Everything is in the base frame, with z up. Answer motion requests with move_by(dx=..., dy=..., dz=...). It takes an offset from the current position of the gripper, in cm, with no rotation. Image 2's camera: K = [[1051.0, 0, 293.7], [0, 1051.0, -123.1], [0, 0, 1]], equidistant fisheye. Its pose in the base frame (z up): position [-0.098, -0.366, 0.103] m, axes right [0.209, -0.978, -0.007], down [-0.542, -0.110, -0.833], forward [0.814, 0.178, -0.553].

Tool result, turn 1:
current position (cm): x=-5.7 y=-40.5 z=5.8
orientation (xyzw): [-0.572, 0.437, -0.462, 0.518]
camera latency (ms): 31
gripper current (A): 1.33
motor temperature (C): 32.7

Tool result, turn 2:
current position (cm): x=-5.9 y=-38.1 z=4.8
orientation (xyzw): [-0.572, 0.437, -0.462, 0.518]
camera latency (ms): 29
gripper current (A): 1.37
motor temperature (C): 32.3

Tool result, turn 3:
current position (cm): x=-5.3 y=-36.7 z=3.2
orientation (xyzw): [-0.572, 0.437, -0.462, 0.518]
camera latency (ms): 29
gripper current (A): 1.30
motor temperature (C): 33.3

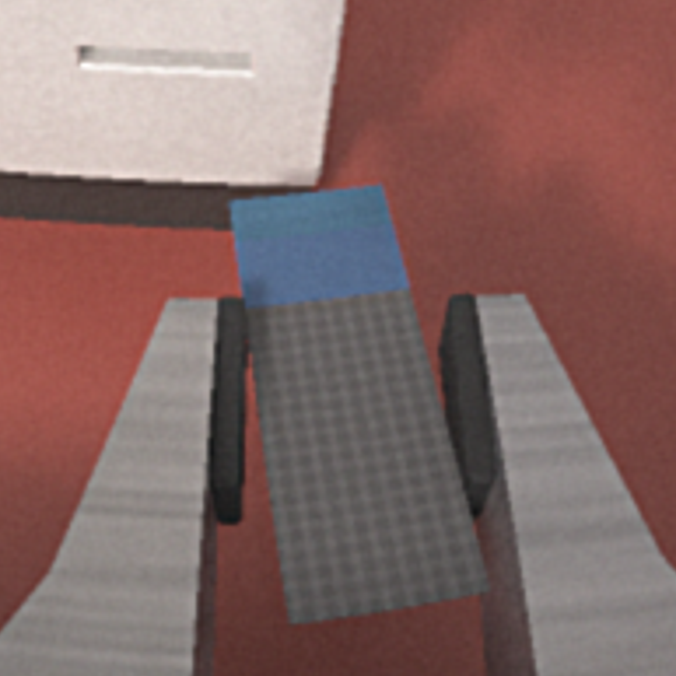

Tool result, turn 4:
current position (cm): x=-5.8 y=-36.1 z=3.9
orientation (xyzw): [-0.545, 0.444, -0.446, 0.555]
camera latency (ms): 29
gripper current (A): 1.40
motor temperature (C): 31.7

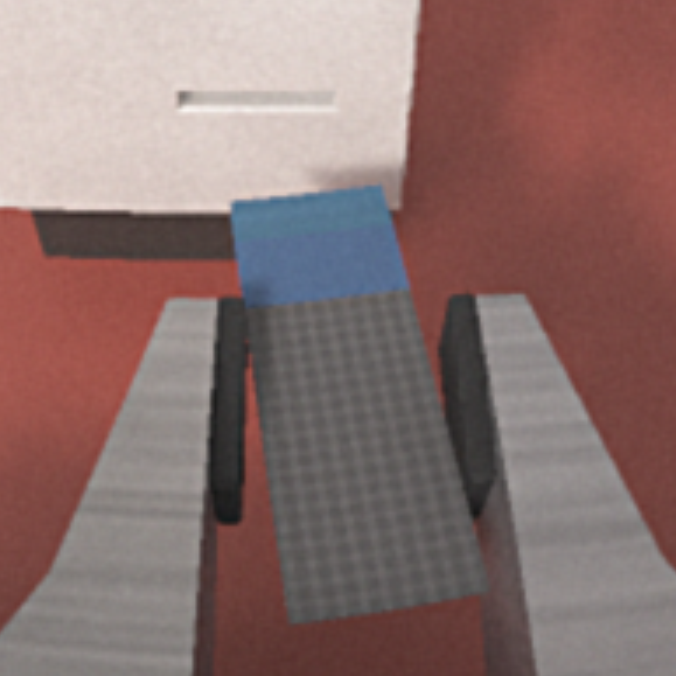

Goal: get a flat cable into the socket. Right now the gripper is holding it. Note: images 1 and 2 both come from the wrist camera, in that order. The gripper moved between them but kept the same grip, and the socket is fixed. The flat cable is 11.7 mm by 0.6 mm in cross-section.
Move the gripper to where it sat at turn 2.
move_by(dx=-0.1, dy=-2.0, dz=0.9)

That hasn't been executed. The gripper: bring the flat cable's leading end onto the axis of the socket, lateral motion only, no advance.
move_by(dx=-0.1, dy=0.4, dz=-0.1)
